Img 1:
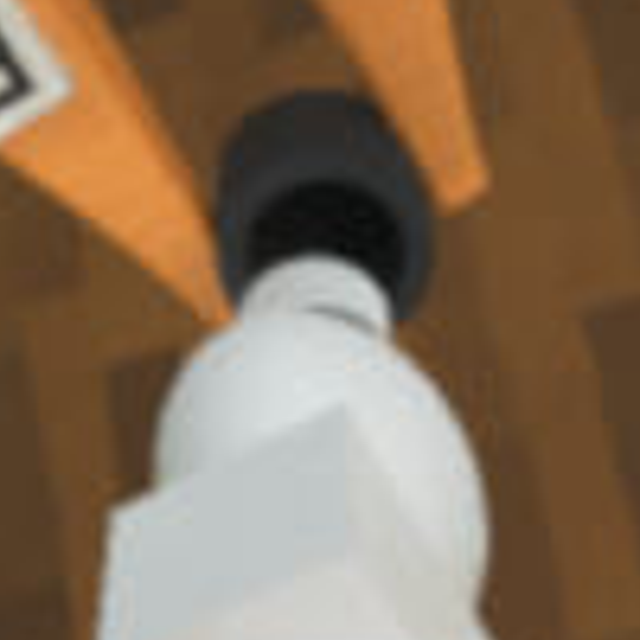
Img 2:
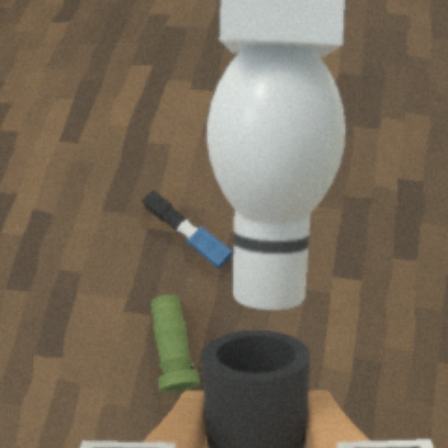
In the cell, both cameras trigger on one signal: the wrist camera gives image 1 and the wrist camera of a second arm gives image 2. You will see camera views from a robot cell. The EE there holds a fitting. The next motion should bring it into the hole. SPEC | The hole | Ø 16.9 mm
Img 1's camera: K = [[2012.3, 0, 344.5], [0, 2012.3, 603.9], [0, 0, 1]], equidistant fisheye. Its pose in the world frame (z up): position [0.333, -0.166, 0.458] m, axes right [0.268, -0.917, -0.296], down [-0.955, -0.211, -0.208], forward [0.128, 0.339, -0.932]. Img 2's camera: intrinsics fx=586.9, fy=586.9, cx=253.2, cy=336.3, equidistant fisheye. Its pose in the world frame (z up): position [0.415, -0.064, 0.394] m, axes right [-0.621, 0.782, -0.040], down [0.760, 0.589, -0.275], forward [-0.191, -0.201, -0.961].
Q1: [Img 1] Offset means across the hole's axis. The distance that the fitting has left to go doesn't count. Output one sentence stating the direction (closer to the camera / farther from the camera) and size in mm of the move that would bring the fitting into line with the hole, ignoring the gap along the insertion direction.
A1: Move it 2 mm closer to the camera.
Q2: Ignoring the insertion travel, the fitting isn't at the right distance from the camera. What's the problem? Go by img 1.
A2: It's too far from the camera.
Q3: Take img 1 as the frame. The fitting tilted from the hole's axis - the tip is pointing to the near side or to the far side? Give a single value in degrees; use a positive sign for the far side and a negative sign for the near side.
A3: -3
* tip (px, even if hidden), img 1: (313, 323)
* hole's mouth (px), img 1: (325, 255)
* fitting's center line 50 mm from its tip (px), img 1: (327, 613)
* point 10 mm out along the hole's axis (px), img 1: (329, 291)
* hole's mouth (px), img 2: (256, 353)
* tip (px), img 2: (268, 297)
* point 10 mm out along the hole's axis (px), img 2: (255, 310)
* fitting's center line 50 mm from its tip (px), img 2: (279, 47)
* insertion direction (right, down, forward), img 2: [0.01, 0.90, 0.44]
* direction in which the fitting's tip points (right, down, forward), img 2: [-0.03, 0.91, 0.40]
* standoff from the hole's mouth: 12 mm
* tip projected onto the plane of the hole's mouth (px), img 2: (268, 350)
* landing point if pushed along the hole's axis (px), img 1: (309, 277)
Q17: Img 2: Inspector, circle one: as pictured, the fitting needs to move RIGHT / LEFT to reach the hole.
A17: Left
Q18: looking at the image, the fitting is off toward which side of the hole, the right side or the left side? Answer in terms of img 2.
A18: the right side
